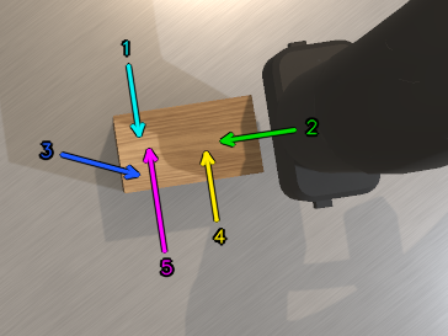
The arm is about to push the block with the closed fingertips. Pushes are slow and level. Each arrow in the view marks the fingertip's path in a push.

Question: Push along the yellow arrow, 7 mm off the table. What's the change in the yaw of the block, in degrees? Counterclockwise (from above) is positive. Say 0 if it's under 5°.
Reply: 40
